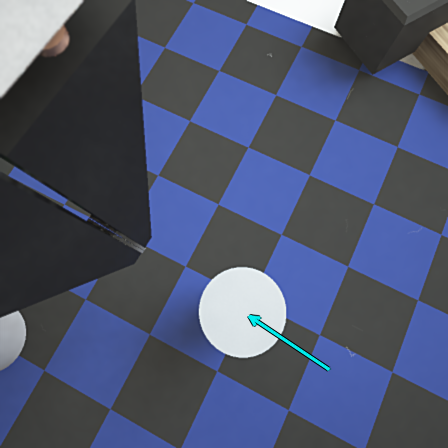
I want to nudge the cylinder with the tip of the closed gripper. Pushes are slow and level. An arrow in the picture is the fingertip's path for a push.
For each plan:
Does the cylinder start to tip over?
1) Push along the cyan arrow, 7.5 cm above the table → Yes
